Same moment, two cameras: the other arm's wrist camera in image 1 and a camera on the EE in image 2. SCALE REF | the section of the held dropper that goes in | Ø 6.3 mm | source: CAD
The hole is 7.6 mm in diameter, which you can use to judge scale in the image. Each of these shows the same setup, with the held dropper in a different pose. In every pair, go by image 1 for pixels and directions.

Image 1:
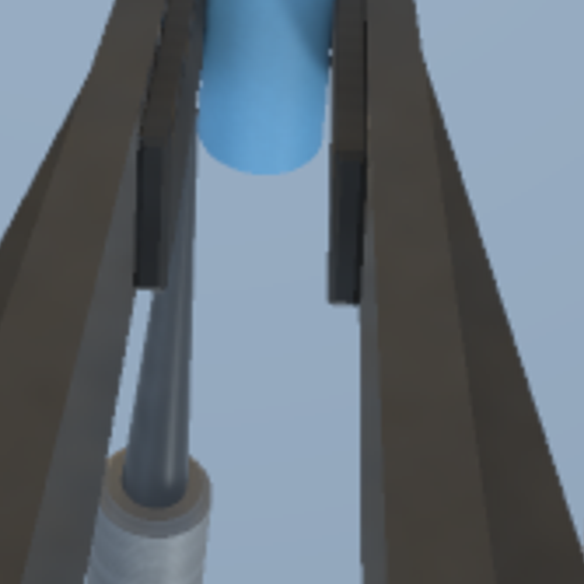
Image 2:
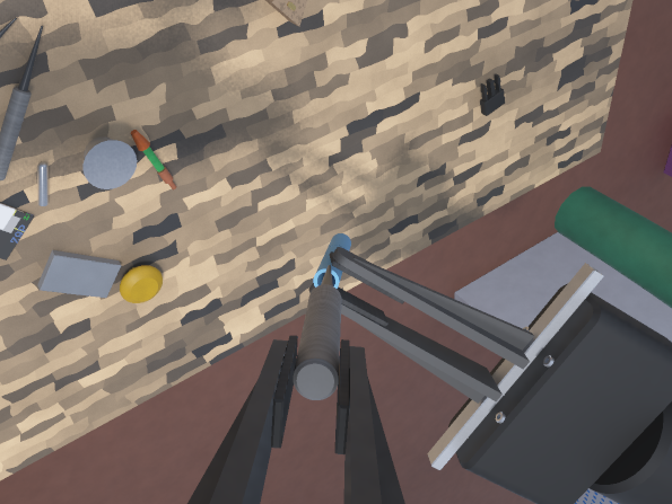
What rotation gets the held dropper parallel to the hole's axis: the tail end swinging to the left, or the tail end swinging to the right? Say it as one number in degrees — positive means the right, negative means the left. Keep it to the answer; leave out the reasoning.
+1.9

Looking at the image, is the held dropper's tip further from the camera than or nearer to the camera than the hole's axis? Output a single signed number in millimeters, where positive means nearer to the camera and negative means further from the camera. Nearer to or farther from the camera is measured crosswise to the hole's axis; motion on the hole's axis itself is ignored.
-2.5

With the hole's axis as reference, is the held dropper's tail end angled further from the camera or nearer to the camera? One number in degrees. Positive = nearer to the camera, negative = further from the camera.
+3.6
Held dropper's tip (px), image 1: [191, 109]
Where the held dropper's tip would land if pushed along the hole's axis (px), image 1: [191, 105]
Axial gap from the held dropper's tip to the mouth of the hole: 0.4 mm

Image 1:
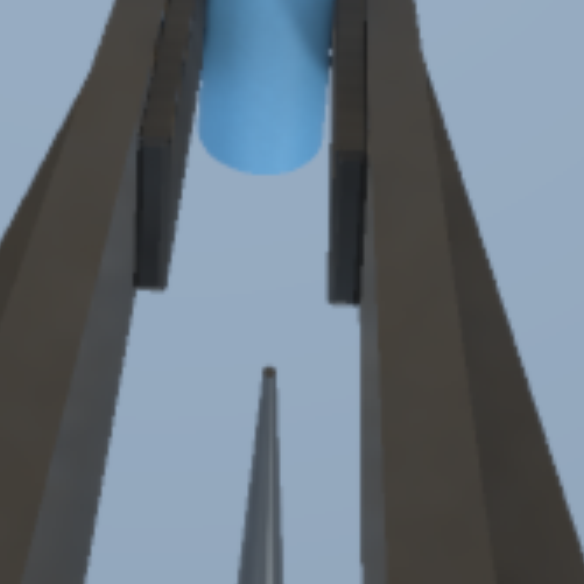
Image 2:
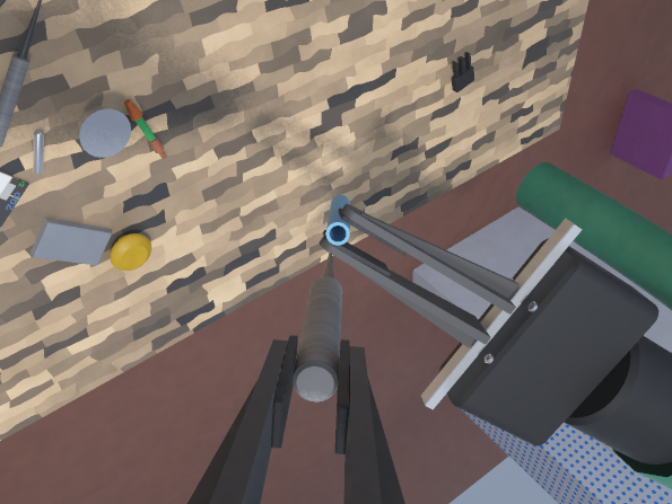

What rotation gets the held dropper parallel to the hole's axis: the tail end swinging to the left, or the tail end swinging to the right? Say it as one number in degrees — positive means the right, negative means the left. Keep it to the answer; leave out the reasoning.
-1.8

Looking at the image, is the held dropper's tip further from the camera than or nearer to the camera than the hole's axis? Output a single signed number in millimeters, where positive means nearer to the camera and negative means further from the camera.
-1.2

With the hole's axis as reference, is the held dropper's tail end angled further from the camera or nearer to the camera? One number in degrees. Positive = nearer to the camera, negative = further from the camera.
+0.9
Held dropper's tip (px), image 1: [269, 371]
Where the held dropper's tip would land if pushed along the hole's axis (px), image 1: [290, 124]
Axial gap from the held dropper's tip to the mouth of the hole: 28.9 mm

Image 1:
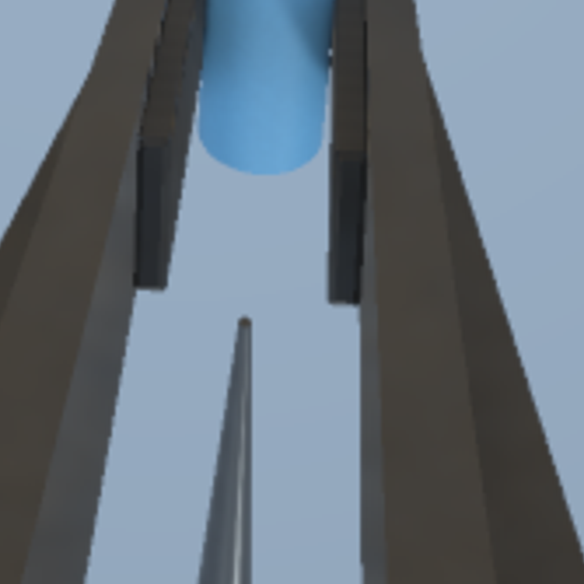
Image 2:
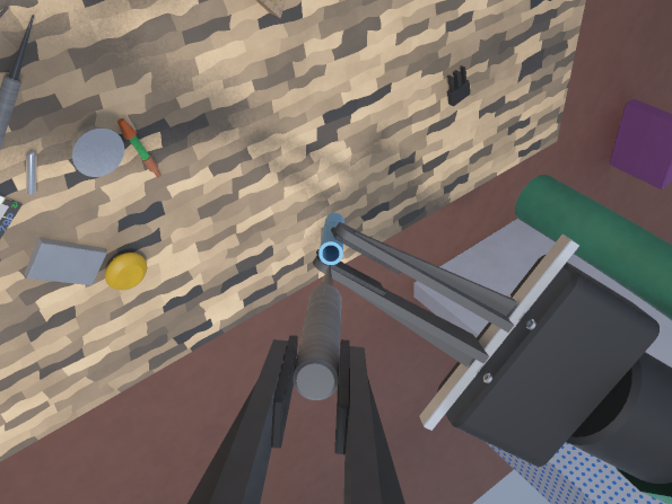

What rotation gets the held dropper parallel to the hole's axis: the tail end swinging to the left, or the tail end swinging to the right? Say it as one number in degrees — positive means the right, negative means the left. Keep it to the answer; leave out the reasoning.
0.0

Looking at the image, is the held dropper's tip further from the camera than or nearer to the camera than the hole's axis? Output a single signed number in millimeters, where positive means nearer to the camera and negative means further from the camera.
0.0

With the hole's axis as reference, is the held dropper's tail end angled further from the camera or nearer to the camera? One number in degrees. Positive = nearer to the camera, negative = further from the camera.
0.0
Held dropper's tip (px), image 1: [245, 322]
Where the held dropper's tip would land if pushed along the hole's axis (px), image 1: [260, 130]
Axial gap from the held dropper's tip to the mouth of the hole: 22.0 mm

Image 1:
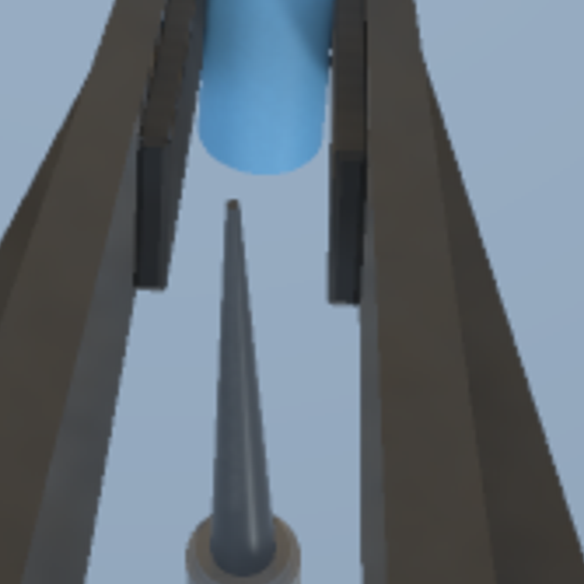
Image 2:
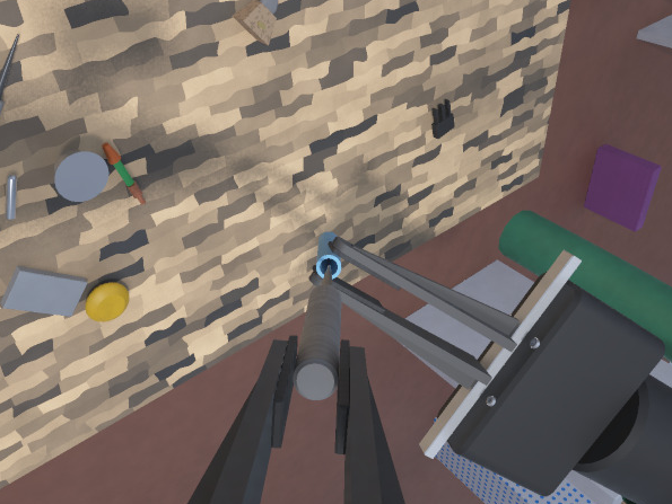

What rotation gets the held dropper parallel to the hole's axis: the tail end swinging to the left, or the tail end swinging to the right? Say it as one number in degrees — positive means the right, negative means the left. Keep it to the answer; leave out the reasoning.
-4.5

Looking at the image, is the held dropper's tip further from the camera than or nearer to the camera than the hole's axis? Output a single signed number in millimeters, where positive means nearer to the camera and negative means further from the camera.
-1.0

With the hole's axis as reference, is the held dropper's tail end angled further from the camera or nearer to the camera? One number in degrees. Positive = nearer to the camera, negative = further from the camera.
+0.6
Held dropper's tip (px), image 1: [232, 204]
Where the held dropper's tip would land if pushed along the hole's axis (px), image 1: [238, 120]
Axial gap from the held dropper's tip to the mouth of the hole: 9.3 mm
